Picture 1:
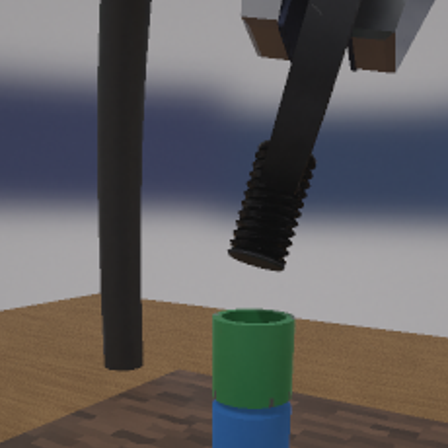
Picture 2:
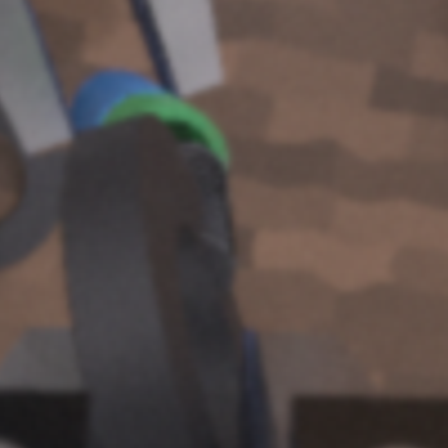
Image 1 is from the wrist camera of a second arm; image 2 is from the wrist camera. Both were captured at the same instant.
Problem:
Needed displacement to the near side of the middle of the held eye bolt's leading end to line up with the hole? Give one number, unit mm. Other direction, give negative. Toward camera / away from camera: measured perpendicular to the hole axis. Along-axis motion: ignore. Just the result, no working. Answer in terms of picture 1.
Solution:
0.2
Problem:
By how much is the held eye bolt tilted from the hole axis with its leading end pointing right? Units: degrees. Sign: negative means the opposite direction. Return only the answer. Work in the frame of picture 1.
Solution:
-15
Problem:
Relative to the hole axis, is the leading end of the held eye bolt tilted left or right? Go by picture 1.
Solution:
Left
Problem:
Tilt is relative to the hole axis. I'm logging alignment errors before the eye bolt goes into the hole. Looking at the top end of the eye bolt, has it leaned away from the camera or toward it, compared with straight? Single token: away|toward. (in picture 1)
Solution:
away
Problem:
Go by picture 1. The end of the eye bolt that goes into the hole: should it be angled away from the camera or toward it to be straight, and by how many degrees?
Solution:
Away from the camera, 15°
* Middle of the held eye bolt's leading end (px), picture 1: [255, 262]
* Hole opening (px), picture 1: [253, 316]
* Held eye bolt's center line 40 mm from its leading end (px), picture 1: [327, 17]
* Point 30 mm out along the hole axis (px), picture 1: [258, 118]
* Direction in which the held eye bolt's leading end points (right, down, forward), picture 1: [-0.28, 0.96, 0.04]
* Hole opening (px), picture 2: [168, 165]
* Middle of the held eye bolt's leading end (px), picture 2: [182, 180]
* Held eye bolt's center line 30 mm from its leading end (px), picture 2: [184, 356]
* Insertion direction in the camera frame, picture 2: [-0.18, -0.07, 0.98]
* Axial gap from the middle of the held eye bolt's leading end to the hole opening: 8.8 mm
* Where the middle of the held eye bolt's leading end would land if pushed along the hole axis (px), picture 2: [168, 167]
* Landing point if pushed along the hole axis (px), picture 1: [254, 316]
